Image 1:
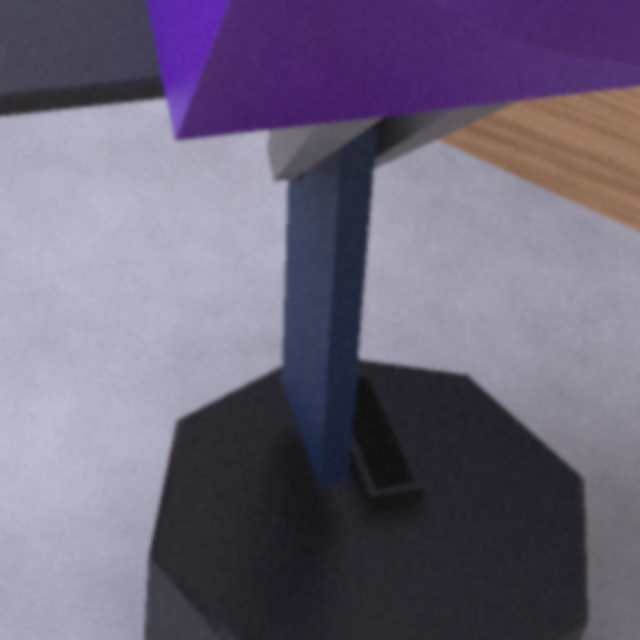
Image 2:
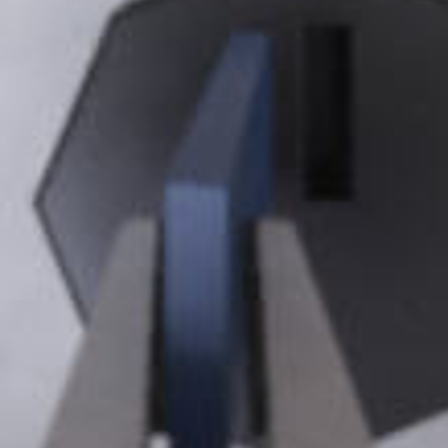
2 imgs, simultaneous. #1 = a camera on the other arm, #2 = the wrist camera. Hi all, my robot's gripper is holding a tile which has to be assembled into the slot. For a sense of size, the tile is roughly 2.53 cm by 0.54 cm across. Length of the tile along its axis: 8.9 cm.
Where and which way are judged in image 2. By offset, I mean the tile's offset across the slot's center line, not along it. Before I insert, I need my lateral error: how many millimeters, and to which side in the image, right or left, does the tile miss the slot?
11.8 mm, left
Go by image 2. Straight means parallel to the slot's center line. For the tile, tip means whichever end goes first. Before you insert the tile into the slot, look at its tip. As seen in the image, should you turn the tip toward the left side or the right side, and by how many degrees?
The left side, 5 degrees
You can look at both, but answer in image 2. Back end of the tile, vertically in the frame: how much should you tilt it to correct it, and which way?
4°, up
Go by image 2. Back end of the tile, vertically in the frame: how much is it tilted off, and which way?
4°, down
